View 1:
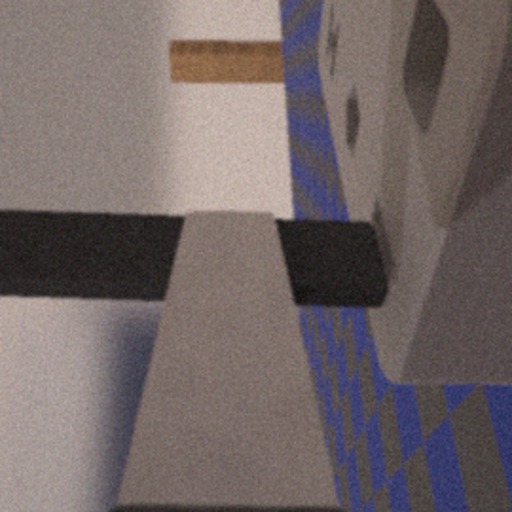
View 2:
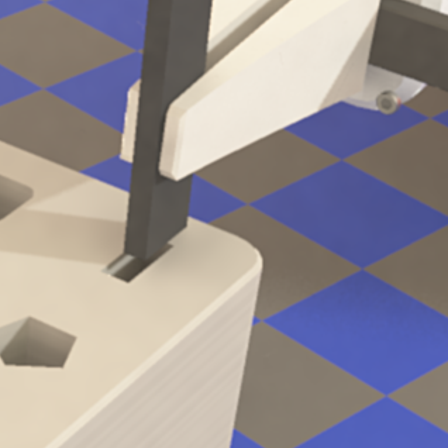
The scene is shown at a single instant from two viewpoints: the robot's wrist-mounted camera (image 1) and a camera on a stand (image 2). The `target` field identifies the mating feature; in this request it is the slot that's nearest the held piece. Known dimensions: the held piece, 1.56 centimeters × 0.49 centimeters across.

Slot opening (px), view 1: [382, 239]
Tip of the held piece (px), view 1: [379, 263]
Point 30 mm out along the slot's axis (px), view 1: [213, 238]
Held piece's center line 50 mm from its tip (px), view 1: [88, 253]
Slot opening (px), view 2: [137, 258]
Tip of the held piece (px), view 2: [155, 242]
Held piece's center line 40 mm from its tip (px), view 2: [175, 55]
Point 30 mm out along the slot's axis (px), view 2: [156, 121]
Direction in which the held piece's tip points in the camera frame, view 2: [0.00, 0.83, 0.55]
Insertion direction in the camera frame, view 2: [-0.03, 0.82, 0.57]
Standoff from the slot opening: 0.13 cm
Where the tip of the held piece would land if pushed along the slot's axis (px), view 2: [154, 248]
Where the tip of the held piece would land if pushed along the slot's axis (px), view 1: [386, 263]
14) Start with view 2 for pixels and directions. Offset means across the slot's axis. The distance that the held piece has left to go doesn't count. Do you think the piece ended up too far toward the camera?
No
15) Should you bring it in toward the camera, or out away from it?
In toward the camera
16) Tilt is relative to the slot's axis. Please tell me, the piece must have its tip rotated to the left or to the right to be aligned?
To the left.
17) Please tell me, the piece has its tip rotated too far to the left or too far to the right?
Too far to the right.
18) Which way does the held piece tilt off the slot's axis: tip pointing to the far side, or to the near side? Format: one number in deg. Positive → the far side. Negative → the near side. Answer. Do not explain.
-1.1
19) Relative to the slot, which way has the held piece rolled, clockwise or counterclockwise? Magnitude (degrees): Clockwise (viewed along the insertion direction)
0.0°
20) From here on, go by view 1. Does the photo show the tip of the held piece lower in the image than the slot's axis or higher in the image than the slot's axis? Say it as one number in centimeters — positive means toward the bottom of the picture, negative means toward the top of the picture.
0.42
